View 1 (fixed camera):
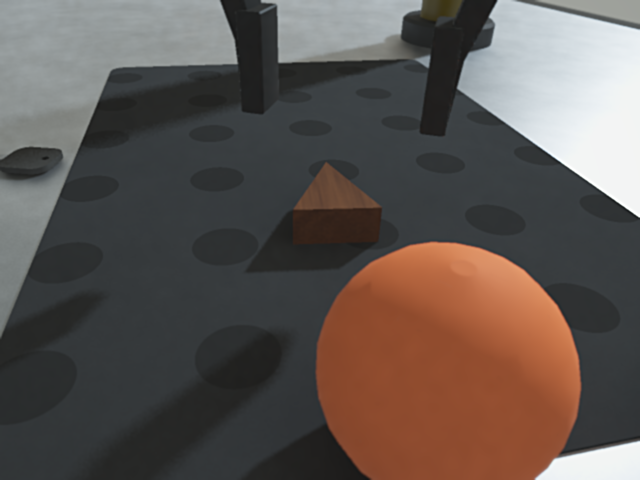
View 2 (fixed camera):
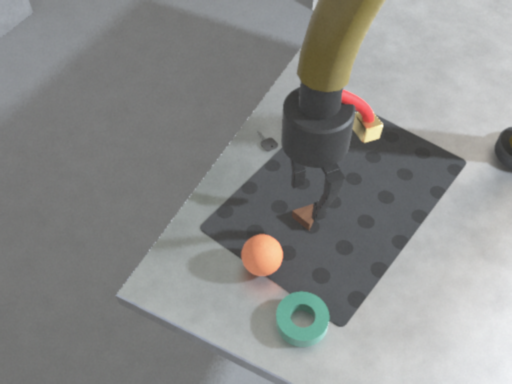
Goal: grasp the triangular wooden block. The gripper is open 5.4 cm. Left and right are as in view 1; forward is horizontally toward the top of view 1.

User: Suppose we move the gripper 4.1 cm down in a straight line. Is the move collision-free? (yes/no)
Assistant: yes
